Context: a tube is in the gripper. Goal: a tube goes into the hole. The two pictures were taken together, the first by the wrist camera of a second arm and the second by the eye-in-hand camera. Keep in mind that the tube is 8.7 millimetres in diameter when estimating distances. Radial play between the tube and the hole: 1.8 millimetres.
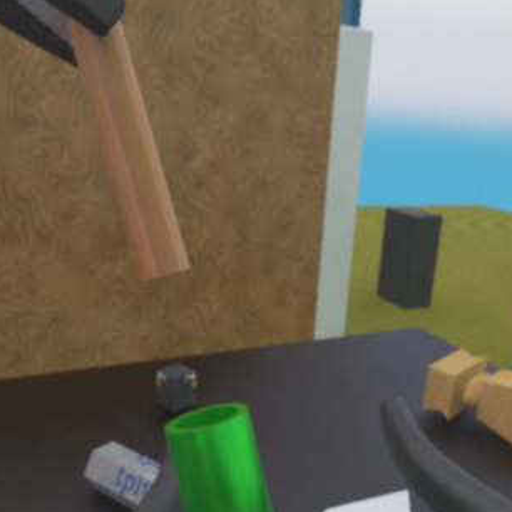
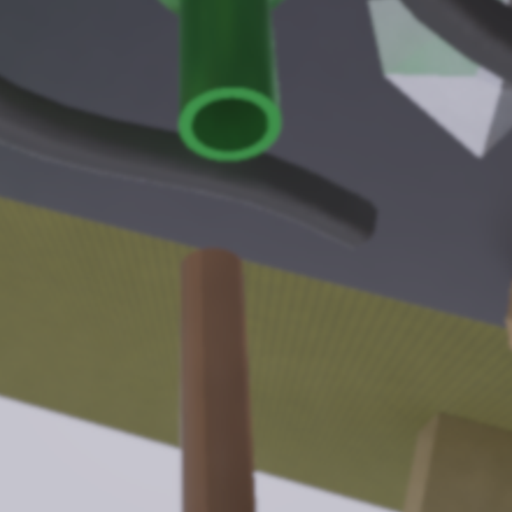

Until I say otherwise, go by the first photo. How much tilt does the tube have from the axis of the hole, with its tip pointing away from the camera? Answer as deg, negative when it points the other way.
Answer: 0
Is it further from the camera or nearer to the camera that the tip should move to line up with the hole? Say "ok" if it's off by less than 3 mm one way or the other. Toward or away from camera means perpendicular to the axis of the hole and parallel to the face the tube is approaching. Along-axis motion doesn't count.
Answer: further
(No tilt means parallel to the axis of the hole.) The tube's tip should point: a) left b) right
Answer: a
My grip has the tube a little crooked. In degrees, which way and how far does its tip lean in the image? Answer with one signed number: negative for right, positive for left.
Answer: -2°
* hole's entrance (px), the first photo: [206, 417]
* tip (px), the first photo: [166, 274]
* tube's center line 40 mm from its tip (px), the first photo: [99, 43]
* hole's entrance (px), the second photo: [230, 125]
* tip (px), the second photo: [211, 267]
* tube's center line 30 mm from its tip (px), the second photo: [218, 476]
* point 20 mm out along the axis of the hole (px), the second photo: [234, 228]
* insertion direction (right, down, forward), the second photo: [-0.02, -0.86, 0.51]
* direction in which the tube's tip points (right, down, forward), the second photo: [-0.02, -0.84, 0.55]
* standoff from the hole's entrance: 27.8 mm
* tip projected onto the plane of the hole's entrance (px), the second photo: [208, 117]
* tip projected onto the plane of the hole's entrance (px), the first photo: [202, 423]
